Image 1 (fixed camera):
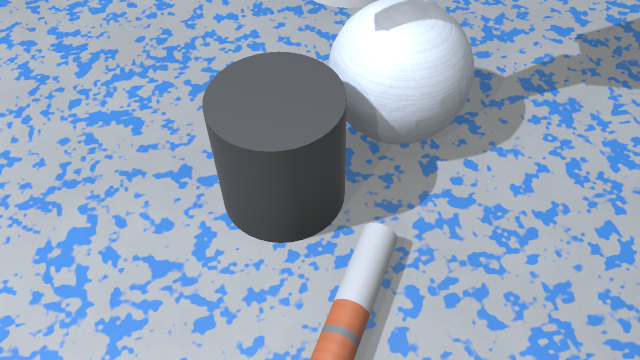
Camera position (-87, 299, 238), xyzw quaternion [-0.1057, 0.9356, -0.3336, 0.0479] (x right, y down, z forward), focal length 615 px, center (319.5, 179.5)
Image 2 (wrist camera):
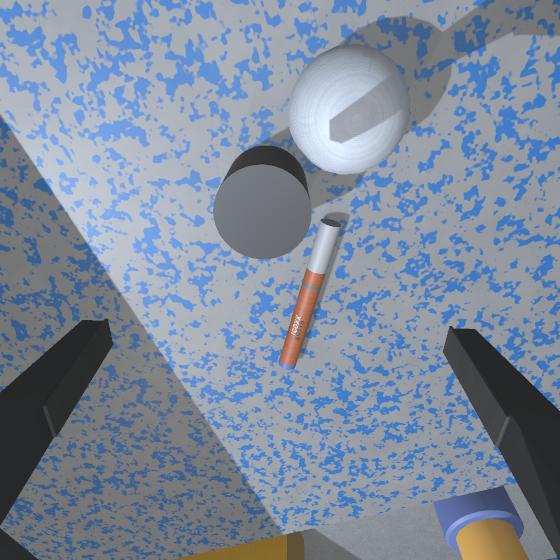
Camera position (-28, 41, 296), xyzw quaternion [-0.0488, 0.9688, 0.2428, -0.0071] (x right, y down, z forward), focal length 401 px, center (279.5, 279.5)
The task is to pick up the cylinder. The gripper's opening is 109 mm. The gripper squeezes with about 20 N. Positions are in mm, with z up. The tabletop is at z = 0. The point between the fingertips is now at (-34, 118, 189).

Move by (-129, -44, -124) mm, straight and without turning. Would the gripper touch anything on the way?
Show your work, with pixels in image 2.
Path of the gripper's tip: (278, 335) to (519, 159)
Height above the table: 189 mm to 66 mm
Nothing is in the way.
Answer: No.
